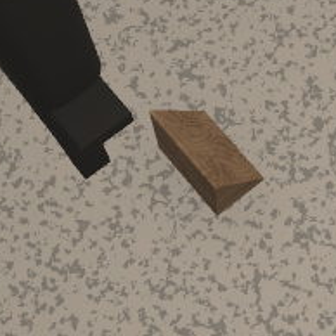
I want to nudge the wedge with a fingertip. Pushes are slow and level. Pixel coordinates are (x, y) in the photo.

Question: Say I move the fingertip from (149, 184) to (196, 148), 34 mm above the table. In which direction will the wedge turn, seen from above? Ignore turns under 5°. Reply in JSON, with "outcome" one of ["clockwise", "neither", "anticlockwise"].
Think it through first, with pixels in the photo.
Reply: In the photo, it goes mostly right.
The center of mass is at (203, 158). Projected to the push's height, it's at (201, 145).
The push's line passes through the center of mass.
Pushing right, through the center of mass, slides it with almost no turn.
Answer: {"outcome": "neither"}
